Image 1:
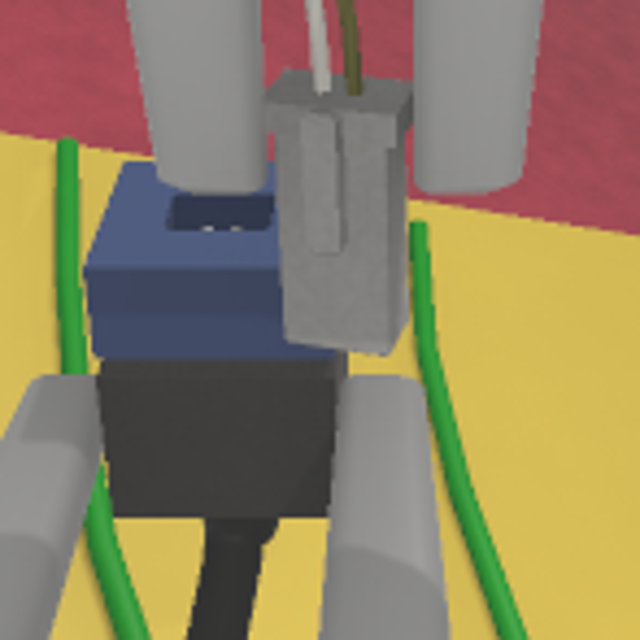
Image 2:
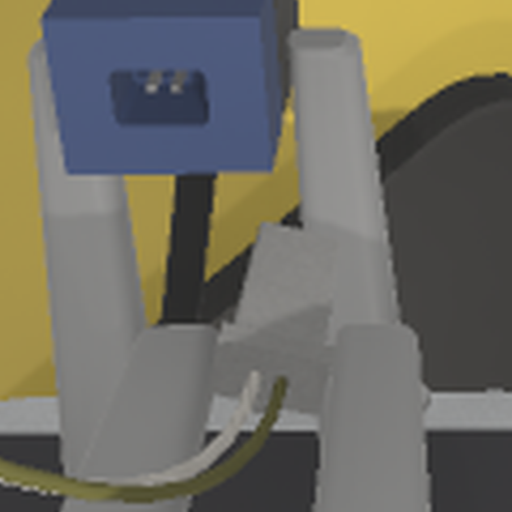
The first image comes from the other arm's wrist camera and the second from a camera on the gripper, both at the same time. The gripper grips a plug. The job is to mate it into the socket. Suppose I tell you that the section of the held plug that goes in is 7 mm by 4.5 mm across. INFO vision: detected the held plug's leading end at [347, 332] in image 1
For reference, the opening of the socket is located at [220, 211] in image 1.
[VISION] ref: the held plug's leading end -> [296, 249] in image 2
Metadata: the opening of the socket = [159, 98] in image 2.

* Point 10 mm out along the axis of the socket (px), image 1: [212, 89]
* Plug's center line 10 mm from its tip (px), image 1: [342, 192]
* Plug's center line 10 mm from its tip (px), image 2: [280, 322]
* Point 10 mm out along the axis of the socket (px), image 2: [133, 168]
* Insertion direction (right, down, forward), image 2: [0.00, -0.44, 0.90]
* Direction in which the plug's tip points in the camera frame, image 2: [0.01, -0.39, 0.92]
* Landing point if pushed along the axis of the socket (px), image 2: [296, 247]
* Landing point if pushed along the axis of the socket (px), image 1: [347, 336]
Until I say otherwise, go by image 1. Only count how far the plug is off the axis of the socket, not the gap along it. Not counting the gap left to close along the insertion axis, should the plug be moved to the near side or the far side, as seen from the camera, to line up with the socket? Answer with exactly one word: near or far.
far
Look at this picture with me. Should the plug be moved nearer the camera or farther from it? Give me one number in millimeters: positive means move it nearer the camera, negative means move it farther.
-15.9 mm
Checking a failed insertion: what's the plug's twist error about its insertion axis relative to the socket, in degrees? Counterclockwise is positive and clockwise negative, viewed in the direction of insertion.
-15°
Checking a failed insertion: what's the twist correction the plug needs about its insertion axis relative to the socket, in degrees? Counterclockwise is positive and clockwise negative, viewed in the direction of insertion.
15°
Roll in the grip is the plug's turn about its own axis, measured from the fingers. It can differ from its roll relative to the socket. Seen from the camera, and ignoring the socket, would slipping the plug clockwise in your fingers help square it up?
No
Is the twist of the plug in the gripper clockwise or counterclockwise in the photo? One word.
clockwise
